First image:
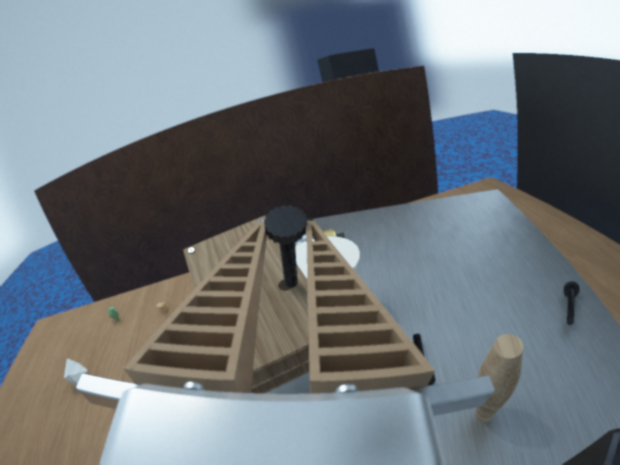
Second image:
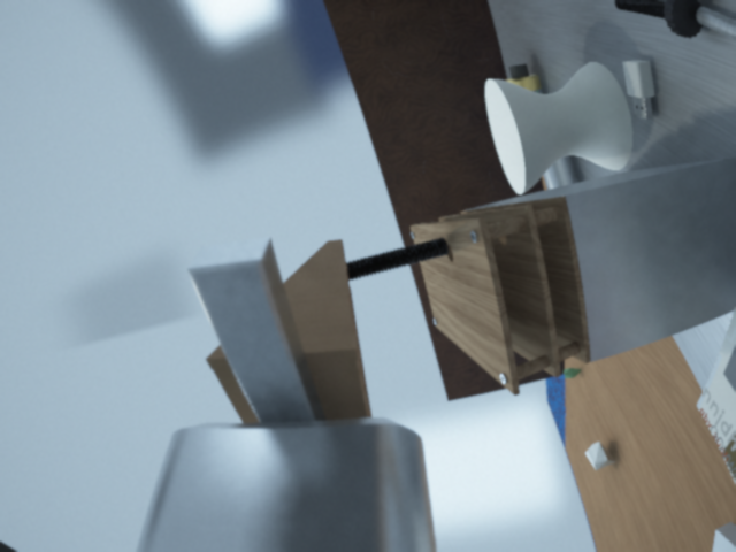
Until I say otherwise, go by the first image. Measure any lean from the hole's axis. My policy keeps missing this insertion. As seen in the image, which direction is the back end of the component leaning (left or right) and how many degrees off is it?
Right, 4 degrees

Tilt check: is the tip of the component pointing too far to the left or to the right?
left

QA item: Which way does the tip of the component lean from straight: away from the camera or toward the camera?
The tip leans 6° away from the camera.

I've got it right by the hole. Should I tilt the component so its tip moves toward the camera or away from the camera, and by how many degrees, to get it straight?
Tip toward the camera, 6°

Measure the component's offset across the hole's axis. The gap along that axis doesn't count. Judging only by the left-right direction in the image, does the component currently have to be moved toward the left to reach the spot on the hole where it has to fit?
Yes

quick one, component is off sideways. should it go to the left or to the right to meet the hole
to the left

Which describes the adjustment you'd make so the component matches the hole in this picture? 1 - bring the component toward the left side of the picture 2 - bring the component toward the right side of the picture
1
